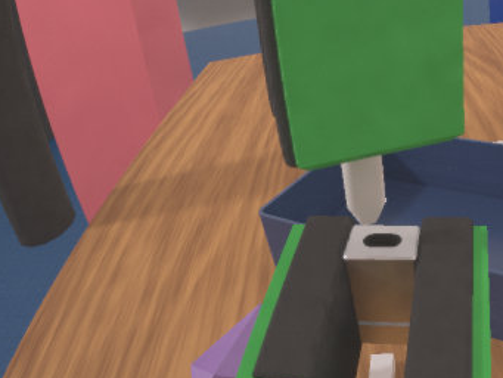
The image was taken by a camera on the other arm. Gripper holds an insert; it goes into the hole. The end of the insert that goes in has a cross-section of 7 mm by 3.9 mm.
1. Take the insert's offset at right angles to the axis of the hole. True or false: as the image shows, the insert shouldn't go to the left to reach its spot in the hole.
True
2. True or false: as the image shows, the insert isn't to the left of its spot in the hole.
False
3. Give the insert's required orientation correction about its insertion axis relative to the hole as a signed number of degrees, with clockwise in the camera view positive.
25°
